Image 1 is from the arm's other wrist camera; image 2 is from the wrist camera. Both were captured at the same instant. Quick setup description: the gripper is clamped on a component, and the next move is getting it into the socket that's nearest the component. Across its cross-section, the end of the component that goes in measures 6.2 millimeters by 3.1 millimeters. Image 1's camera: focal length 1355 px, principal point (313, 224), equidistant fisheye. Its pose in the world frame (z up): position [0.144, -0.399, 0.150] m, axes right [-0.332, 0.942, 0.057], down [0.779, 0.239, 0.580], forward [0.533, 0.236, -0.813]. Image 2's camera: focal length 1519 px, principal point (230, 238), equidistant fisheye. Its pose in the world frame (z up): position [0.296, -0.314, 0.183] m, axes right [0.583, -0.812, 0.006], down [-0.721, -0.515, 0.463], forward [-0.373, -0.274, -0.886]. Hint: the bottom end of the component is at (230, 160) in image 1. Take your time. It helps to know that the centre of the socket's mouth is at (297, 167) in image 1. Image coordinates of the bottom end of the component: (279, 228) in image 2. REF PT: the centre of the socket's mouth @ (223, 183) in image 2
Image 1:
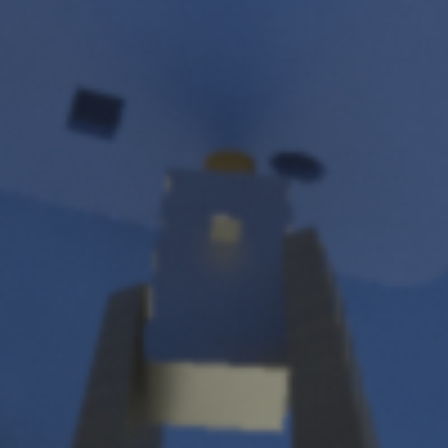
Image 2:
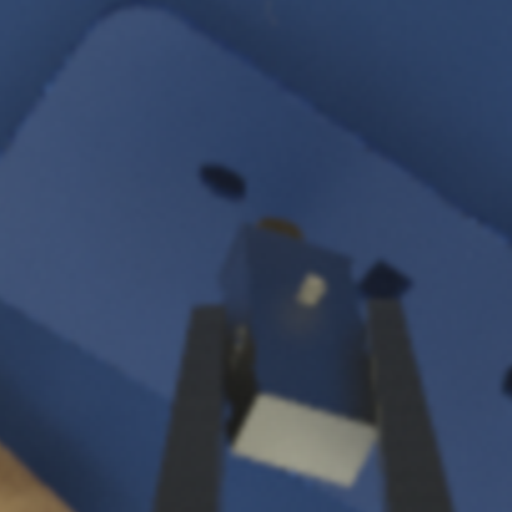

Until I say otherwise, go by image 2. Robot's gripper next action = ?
Tilt the component's tail end 3° toward the camera, pivoting on its tip. Twist it 14° clockwise, as seen from its tail end. Shift the component 7 mm left and 5 mm toward the camera. Then guide it straight in.

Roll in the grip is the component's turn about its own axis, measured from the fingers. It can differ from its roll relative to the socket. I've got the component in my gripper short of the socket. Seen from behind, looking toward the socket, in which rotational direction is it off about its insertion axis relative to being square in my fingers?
Clockwise

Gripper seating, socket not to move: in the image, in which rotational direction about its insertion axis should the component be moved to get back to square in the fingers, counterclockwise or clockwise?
Counterclockwise

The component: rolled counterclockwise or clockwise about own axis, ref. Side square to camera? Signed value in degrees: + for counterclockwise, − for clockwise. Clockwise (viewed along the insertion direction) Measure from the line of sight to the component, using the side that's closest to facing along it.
-29
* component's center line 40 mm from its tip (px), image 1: (216, 373)
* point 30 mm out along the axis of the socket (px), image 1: (310, 321)
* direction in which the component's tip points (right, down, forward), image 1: [-0.02, -0.55, 0.83]
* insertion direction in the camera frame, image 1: [-0.06, -0.58, 0.81]
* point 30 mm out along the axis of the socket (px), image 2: (224, 303)
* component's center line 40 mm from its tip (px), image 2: (303, 420)
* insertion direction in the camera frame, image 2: [-0.01, -0.46, 0.89]
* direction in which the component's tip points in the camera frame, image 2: [-0.03, -0.50, 0.86]
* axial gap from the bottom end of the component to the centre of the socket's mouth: 2 mm
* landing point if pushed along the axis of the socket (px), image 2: (279, 219)
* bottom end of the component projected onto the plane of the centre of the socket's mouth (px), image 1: (230, 149)
